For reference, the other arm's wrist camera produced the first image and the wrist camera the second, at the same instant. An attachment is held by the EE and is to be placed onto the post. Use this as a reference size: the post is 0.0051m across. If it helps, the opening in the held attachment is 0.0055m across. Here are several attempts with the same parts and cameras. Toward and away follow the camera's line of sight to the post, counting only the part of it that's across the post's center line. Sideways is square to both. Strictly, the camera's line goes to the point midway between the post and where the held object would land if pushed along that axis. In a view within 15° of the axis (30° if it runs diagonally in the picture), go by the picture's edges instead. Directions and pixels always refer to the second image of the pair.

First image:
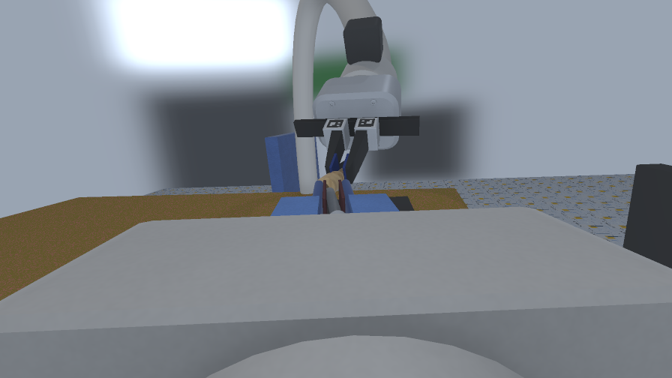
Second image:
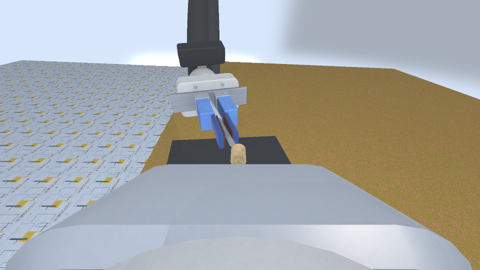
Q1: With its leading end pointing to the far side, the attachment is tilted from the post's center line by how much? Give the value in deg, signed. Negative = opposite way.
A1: 8
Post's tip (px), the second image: [232, 144]
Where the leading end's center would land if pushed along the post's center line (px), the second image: [234, 143]
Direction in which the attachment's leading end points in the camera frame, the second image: [0.00, -0.57, 0.82]

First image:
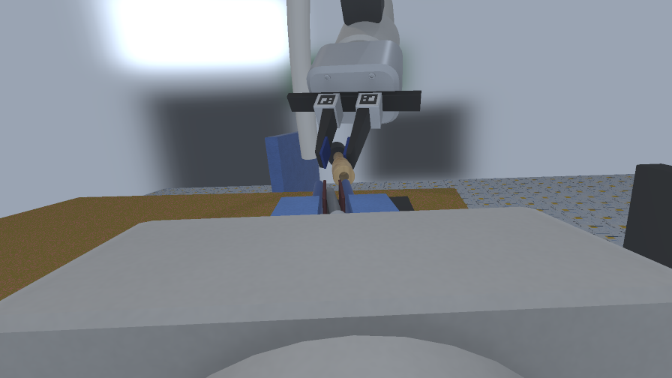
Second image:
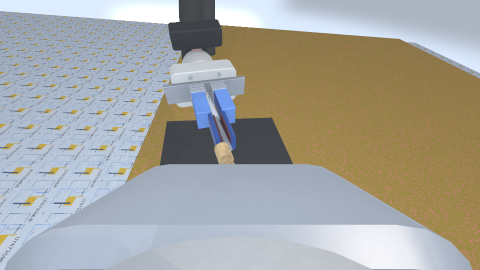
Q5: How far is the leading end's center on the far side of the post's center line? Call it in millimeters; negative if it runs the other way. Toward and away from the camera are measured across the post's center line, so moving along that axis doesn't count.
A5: -9.5
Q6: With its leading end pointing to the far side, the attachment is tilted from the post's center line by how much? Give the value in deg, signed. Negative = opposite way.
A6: 5
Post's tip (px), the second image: [229, 149]
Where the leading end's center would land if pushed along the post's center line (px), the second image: [220, 146]
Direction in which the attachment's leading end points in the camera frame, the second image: [-0.32, -0.61, 0.73]

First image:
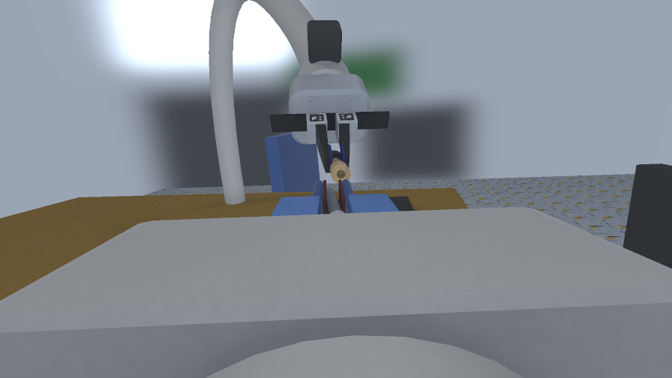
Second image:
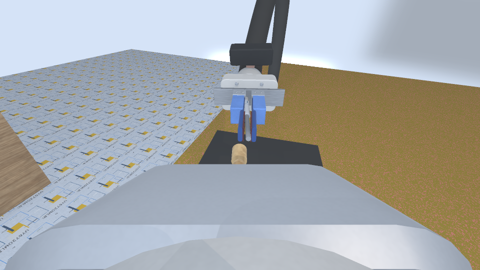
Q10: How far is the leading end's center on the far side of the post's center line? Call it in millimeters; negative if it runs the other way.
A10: -5.6
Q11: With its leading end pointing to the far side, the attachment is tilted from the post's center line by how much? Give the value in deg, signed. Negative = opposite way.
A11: 0
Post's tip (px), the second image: [248, 138]
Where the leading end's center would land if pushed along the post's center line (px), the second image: [239, 134]
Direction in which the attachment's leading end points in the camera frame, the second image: [0.02, -0.57, 0.82]
